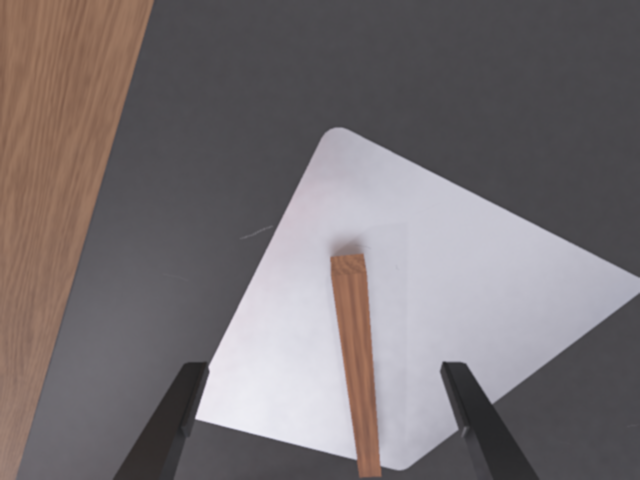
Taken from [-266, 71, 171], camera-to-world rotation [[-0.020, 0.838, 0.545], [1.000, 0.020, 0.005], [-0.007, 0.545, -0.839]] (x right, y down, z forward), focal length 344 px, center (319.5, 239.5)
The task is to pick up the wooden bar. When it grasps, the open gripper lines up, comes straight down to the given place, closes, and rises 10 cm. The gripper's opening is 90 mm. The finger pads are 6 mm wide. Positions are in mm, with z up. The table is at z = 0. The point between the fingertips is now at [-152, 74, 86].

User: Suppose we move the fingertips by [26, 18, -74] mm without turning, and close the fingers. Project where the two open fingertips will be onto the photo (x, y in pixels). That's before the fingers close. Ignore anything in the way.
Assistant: [279, 291] and [426, 290]

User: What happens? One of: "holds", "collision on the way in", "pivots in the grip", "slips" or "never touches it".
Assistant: holds

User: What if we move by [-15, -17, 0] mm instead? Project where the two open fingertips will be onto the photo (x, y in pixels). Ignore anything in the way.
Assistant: [157, 340] and [402, 339]

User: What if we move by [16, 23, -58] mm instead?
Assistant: [283, 296] and [444, 296]

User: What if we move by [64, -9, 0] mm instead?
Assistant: [210, 449] and [393, 449]

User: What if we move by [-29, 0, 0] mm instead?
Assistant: [196, 311] and [458, 311]

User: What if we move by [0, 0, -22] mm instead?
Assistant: [222, 324] and [426, 323]

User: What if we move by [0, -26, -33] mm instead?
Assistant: [174, 304] and [365, 304]

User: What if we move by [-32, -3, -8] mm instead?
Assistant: [192, 288] and [443, 287]

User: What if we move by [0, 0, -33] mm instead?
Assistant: [229, 305] and [420, 305]
